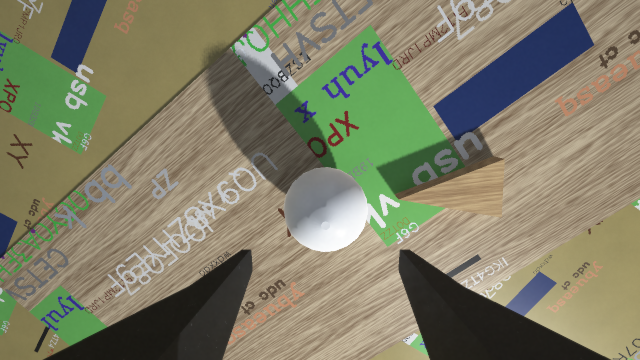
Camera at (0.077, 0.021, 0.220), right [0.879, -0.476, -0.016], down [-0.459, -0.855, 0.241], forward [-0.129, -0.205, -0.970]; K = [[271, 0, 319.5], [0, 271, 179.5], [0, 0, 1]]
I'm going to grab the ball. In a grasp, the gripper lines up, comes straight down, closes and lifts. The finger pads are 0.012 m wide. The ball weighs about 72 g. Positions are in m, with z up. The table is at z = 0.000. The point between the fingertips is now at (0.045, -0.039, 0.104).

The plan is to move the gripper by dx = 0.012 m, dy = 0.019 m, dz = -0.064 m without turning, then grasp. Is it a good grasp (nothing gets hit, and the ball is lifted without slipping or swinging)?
No.

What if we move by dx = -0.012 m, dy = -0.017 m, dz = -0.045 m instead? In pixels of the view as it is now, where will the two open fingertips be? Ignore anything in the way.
(267, 252) and (374, 252)

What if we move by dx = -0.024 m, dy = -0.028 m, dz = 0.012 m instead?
(232, 343) and (383, 344)

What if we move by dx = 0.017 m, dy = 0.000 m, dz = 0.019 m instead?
(276, 266) and (452, 266)

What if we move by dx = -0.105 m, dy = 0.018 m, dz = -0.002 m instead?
(65, 313) and (198, 314)
